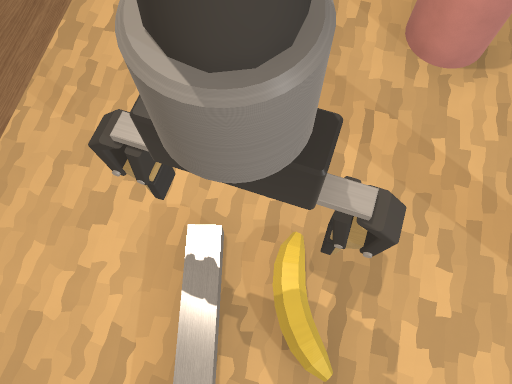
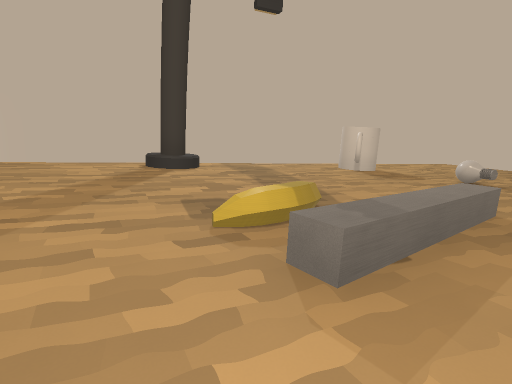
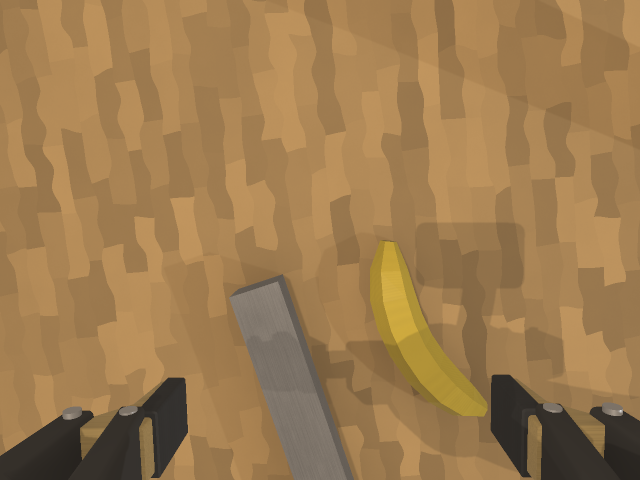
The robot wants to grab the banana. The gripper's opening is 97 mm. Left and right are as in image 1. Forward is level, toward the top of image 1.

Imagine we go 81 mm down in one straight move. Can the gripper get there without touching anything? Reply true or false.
true
